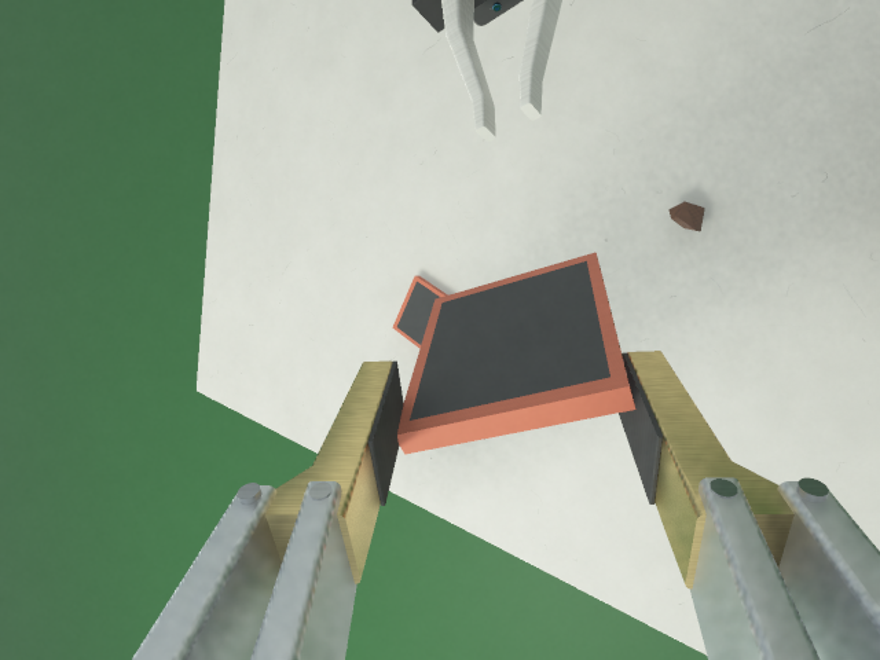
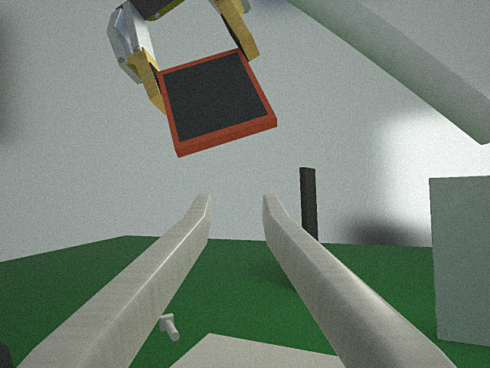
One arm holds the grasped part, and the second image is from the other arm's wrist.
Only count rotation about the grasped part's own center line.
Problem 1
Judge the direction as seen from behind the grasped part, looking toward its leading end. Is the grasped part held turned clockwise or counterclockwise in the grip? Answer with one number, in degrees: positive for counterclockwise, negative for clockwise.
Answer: 16
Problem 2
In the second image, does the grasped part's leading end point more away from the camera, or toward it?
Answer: Toward
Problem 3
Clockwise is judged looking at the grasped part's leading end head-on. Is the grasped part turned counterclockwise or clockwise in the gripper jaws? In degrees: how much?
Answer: 16° clockwise
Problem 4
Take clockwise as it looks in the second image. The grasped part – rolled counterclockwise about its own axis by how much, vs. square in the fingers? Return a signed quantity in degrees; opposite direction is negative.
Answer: -16
